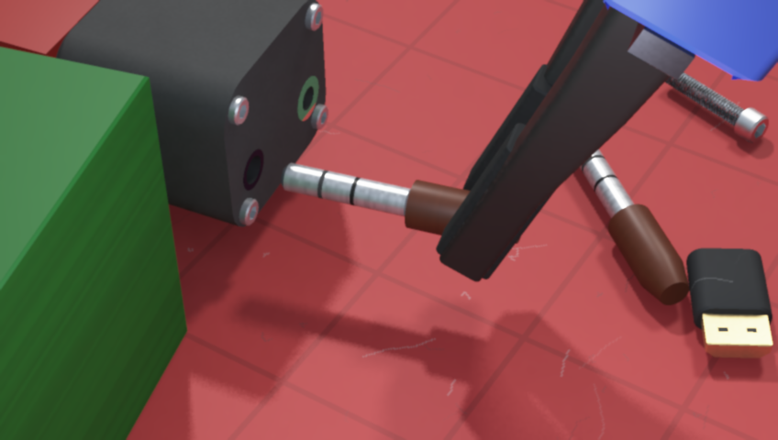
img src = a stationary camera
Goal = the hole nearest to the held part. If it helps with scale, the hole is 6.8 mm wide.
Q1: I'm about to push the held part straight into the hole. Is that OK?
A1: Not yet. Swing the held part's back end 4.2° toward the bottom of the picture and 3.7° nearer to the camera, pivoting on its tip. Shift the held part 0.7 mm toward the bottom of the picture and 0.8 mm further from the camera. Then push it straight in.
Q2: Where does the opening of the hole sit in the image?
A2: [253, 169]
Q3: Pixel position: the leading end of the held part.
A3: [284, 175]
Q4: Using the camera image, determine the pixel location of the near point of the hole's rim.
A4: [247, 168]
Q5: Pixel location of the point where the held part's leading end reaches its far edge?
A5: [287, 176]
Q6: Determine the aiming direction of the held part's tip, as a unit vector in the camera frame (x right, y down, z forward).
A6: [-0.95, -0.21, 0.24]
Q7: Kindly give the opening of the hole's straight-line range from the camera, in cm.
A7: 35.0 cm
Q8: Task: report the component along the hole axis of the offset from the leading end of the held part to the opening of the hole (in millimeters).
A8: 8.0
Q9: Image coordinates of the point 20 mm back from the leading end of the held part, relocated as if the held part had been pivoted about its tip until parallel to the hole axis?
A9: [365, 200]
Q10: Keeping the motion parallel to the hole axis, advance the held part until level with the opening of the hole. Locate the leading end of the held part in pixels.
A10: [253, 166]
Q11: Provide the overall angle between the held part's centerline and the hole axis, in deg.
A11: 5.6
